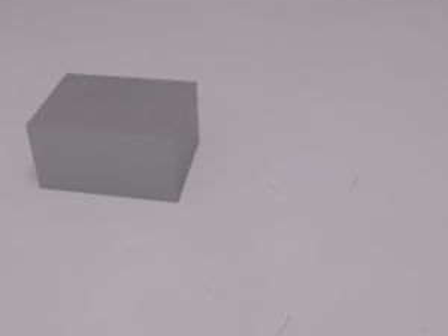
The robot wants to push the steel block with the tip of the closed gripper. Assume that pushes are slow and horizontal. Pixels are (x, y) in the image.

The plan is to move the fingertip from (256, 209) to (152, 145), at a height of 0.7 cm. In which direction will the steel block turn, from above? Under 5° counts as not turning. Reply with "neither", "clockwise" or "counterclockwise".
counterclockwise
